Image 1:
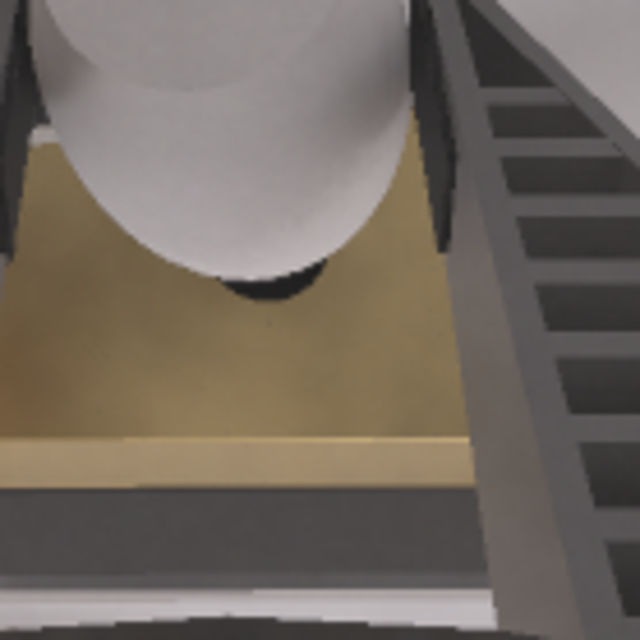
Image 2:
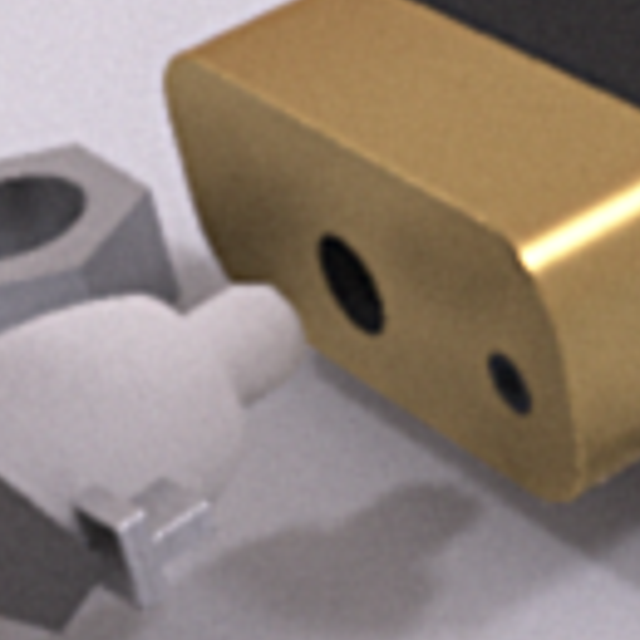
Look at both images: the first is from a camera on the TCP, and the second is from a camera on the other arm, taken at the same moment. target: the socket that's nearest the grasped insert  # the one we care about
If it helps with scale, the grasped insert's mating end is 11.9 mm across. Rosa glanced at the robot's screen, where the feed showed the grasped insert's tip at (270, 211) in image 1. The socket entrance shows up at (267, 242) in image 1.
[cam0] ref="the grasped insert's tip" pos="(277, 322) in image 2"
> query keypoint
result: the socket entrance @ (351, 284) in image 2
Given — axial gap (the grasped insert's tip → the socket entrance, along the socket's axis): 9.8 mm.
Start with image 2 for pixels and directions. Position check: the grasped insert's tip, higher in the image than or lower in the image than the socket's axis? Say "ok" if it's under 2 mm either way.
ok

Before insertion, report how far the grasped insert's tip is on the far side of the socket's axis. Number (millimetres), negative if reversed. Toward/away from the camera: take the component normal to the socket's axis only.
+0.1

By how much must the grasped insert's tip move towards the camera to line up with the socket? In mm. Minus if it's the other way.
+0.1

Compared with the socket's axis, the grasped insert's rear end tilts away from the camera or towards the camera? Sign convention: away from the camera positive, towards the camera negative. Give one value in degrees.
-6
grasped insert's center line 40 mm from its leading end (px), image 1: (219, 39)
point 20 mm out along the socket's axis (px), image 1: (271, 173)
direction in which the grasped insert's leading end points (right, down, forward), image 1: [0.12, 0.40, 0.91]
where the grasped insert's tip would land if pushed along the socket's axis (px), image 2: (350, 283)
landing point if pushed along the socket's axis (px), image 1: (268, 243)
